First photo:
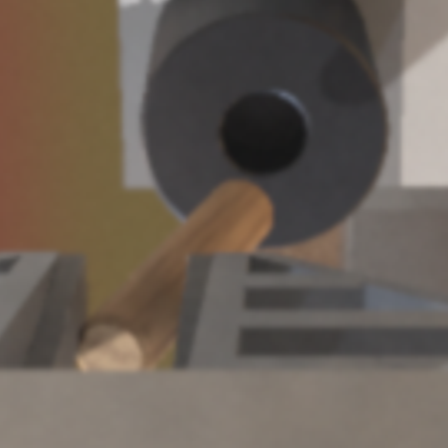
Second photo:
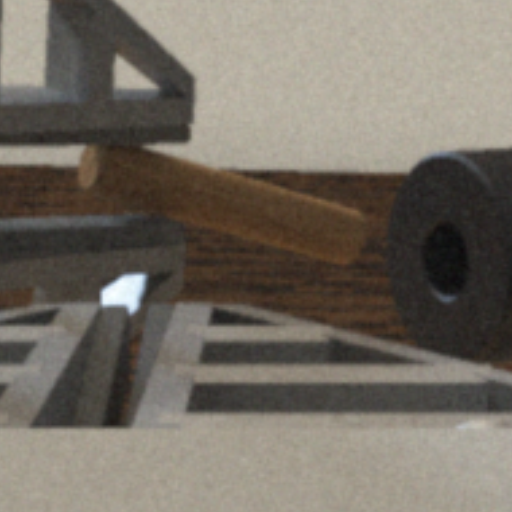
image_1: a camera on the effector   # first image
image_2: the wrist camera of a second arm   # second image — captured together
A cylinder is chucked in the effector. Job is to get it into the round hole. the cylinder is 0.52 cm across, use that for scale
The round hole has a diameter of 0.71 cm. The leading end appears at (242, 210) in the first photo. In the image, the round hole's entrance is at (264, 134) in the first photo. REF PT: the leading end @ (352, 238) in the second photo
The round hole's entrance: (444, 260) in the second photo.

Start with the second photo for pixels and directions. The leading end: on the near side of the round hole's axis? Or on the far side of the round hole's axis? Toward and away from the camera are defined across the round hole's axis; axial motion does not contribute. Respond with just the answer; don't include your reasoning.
Far side
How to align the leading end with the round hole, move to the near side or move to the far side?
Near side
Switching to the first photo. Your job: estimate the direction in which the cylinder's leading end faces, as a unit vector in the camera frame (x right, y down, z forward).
[0.27, -0.32, 0.91]
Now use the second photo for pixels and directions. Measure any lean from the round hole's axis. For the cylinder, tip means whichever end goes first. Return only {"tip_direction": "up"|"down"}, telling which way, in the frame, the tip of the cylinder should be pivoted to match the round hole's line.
{"tip_direction": "up"}
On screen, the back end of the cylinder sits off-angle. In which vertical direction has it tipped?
Up
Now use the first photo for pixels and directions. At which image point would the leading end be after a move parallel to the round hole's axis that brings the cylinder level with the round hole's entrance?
(241, 175)
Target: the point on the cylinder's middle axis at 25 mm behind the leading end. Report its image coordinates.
(129, 334)
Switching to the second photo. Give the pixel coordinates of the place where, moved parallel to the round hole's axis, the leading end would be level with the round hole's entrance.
(424, 233)
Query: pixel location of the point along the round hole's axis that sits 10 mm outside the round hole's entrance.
(355, 268)
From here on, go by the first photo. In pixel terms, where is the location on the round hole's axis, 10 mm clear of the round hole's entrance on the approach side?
(266, 174)
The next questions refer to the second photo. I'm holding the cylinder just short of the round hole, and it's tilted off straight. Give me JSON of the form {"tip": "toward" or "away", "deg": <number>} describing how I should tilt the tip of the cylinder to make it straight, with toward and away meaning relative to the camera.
{"tip": "toward", "deg": 5}
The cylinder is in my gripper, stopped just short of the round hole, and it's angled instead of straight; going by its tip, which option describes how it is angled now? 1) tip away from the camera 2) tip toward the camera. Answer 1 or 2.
1
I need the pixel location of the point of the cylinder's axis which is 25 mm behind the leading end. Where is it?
(124, 172)
